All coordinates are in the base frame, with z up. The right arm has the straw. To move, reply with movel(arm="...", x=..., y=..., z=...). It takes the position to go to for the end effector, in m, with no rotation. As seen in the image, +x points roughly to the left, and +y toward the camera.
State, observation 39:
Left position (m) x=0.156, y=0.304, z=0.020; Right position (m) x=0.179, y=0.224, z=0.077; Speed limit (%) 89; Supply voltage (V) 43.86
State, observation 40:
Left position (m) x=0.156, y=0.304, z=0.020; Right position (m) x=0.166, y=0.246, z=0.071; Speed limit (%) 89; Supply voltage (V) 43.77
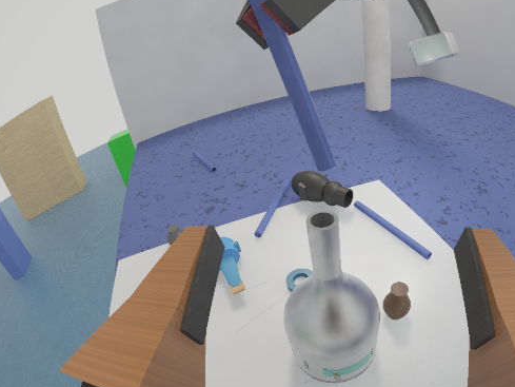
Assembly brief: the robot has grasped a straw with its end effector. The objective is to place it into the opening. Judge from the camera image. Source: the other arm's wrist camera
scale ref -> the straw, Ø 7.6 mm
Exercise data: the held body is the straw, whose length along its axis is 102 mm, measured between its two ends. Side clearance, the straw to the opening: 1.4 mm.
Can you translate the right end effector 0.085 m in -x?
movel(arm="right", x=0.081, y=0.246, z=0.071)
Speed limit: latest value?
89%
